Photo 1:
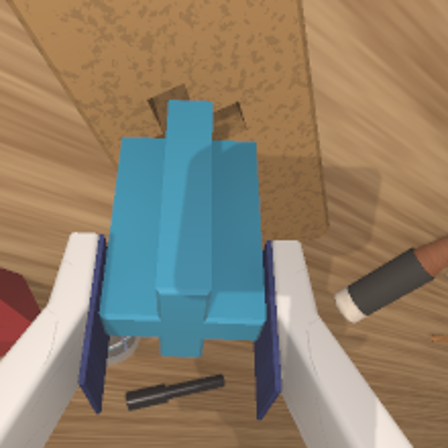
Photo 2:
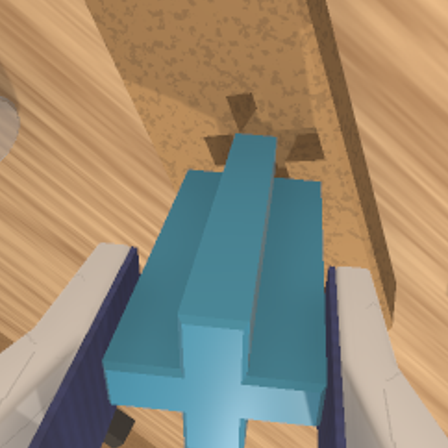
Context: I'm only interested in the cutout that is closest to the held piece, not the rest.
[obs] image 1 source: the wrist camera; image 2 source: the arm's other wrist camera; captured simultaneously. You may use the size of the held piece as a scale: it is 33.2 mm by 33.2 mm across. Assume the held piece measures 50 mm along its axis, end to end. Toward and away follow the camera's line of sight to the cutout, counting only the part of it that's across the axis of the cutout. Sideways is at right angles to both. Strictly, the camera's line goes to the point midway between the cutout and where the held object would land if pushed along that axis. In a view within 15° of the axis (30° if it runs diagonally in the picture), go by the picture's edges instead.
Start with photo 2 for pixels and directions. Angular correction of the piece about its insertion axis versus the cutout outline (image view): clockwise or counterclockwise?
counterclockwise

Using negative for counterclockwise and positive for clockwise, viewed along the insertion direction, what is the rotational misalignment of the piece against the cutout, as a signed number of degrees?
+20°

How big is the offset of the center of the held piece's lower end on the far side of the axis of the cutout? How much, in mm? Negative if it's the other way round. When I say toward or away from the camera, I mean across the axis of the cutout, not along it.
4.1

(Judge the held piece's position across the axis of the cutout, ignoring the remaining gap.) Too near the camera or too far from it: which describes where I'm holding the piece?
Too far from it.

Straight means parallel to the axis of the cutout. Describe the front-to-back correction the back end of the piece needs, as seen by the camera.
Leaning away from the camera

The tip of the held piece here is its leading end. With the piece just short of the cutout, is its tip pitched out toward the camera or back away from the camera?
Back away from the camera

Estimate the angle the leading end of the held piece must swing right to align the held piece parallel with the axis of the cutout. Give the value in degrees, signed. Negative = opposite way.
10

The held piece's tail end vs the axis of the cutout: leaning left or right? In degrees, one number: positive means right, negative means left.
10
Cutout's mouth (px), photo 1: [186, 139]
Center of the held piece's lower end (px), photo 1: [188, 151]
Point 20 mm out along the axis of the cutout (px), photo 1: [202, 190]
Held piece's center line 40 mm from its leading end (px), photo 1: [183, 287]
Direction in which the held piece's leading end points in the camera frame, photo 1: [0.03, -0.88, 0.48]
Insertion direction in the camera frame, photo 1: [-0.20, -0.81, 0.55]
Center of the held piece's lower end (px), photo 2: [254, 189]
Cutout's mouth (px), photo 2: [262, 147]
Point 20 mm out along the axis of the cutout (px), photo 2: [233, 197]
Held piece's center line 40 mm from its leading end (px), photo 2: [224, 336]
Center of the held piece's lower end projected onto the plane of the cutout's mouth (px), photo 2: [267, 164]
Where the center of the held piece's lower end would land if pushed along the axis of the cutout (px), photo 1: [180, 125]
